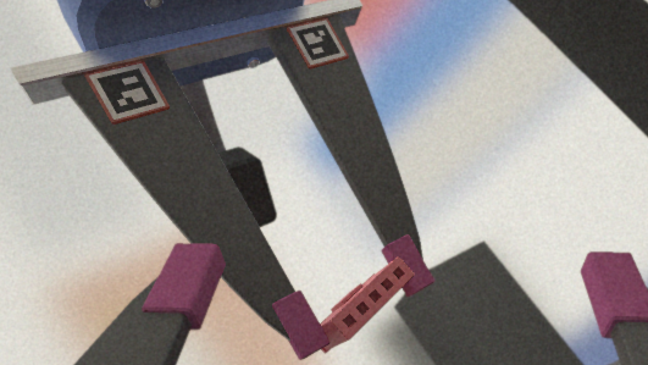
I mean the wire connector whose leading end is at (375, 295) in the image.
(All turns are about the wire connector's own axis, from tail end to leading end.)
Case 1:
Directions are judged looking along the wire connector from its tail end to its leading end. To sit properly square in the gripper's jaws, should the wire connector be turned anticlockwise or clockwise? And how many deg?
anticlockwise, 13°

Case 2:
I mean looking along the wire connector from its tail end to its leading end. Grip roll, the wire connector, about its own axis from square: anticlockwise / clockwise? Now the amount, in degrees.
clockwise, 13°

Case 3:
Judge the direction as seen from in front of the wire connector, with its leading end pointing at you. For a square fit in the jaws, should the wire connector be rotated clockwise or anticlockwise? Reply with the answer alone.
clockwise

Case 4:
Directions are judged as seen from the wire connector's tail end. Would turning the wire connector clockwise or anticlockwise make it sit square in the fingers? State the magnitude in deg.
anticlockwise, 13°
